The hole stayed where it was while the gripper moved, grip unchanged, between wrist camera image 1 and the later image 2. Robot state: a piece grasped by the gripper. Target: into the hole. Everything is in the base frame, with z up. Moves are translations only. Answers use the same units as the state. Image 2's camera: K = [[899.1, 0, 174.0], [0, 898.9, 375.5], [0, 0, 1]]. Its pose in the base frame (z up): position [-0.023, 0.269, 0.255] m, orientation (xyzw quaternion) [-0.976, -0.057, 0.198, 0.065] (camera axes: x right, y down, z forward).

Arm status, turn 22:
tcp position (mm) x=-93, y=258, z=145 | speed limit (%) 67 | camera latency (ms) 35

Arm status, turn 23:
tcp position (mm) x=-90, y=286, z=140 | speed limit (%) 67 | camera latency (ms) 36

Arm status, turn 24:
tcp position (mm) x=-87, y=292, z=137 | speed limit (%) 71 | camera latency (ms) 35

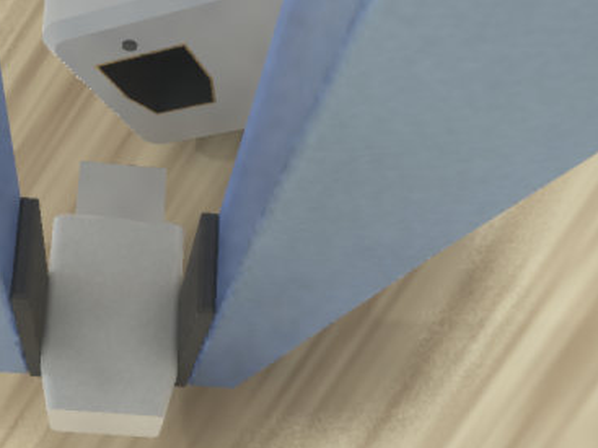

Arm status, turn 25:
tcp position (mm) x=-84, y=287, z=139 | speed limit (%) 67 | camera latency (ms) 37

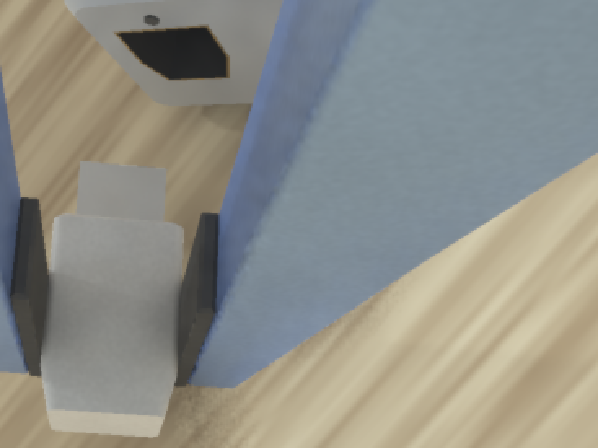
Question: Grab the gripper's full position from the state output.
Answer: x=-84, y=287, z=139
